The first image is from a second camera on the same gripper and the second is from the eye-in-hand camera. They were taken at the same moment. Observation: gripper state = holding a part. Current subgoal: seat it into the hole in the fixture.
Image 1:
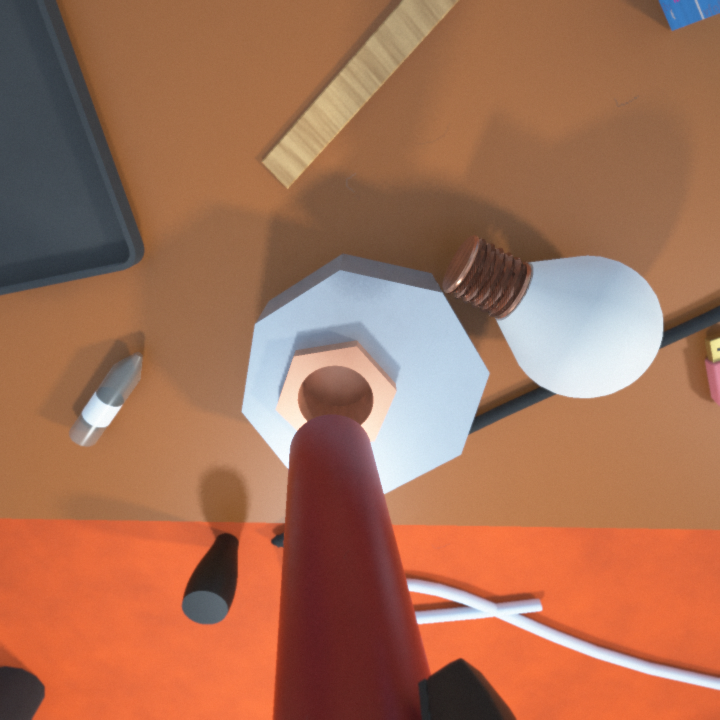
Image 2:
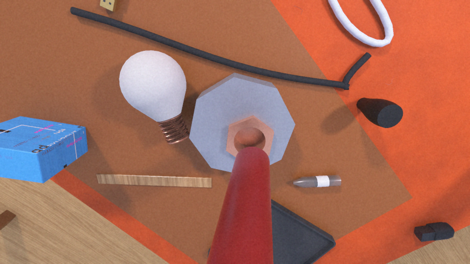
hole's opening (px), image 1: (335, 400)
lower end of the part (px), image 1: (330, 452)
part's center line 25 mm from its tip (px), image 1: (334, 491)
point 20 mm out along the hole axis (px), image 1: (333, 424)
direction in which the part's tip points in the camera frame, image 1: [-0.10, -0.31, 0.95]
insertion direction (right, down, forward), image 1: [0.00, -0.39, 0.92]
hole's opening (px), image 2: (249, 141)
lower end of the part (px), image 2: (252, 162)
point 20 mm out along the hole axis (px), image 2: (250, 151)
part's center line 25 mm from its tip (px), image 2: (250, 179)
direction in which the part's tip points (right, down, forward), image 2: [0.13, -0.36, 0.92]
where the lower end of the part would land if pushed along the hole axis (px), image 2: (249, 141)
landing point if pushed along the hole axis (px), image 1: (336, 400)
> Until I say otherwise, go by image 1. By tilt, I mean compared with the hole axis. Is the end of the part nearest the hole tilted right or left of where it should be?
left
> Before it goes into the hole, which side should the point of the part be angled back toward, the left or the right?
It should be angled back toward the right.
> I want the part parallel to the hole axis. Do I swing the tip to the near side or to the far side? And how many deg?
5° to the near side
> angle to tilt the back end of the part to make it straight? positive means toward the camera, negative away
-5°
